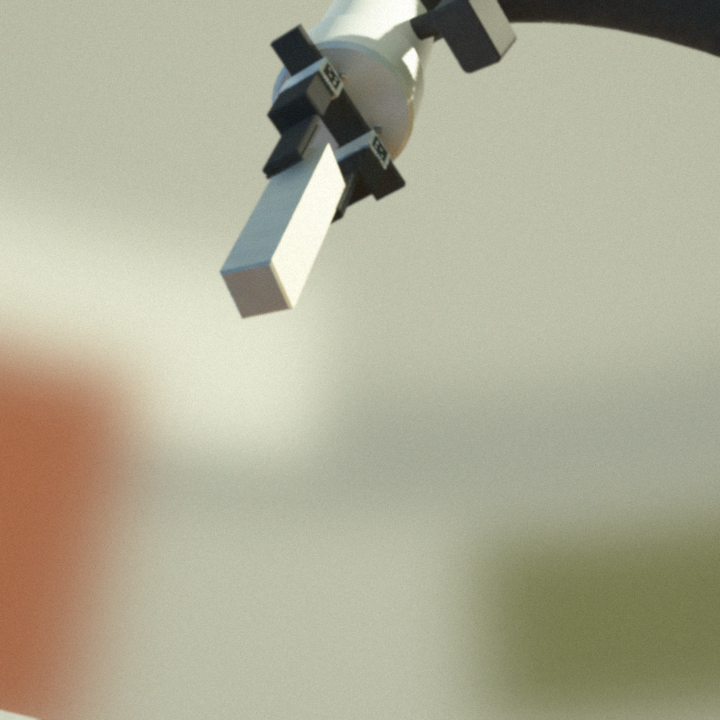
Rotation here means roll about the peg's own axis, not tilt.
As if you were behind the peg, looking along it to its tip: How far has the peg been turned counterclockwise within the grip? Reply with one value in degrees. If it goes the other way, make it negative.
14

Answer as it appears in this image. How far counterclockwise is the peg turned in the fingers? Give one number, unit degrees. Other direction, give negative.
-14

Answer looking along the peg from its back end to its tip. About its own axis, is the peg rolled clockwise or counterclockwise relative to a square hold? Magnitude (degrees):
counterclockwise, 14°

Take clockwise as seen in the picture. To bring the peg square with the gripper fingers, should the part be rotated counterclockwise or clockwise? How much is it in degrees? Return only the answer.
counterclockwise, 14°
